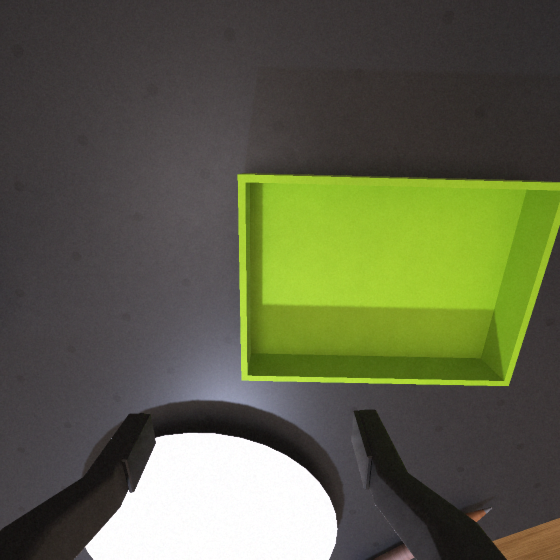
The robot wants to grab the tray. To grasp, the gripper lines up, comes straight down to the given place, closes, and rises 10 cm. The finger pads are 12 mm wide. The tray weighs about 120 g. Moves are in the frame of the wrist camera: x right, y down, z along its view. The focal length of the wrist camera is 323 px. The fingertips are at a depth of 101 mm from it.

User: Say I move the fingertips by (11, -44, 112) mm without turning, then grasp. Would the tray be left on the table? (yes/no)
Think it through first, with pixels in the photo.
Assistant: Open fingertips: (237, 283) and (331, 281)
Their height above the table: 9 mm
Way in: clear.
The fingers overlap it by 21 mm from their tips.
Width at the pads: 3 mm
Once gripped, the pads press on it head-on.
Weight: about 120 g
Center of mass: (378, 280), 87 mm horizontally from the middle of where it's gripped
The pads can hold that.
Answer: no
